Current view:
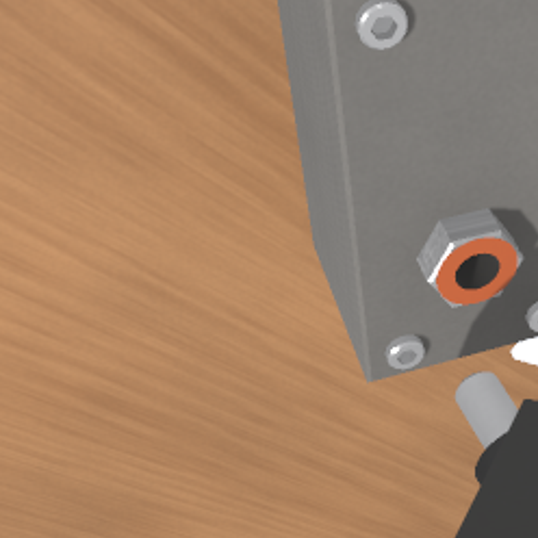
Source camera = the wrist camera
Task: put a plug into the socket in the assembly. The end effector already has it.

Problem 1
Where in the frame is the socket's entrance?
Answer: x=477, y=271
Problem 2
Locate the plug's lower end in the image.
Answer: x=473, y=384
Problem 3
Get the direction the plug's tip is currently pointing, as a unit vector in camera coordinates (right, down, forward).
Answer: [-0.45, -0.67, 0.58]
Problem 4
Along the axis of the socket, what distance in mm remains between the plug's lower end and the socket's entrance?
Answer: 17 mm
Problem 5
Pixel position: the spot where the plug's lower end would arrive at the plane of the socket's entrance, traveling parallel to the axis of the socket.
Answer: x=428, y=291
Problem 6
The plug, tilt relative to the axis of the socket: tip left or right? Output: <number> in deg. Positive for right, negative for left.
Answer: -5
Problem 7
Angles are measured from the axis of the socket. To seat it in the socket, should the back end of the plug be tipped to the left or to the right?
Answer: left
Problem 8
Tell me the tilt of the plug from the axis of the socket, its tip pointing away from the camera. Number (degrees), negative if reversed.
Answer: -4
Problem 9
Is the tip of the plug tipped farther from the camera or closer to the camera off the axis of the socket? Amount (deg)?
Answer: 4° closer
